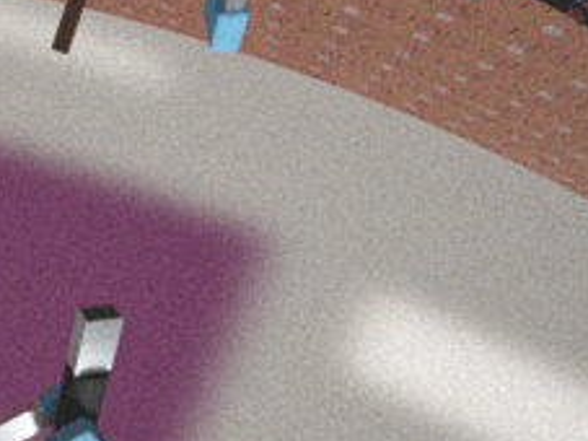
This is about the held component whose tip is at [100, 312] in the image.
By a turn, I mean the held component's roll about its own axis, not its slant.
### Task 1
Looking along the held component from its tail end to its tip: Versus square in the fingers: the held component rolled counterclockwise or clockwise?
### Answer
Clockwise
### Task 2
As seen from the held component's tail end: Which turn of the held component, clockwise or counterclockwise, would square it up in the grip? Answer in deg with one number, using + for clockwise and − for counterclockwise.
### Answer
-13
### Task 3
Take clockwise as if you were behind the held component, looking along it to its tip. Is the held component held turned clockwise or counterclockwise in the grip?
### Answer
Clockwise
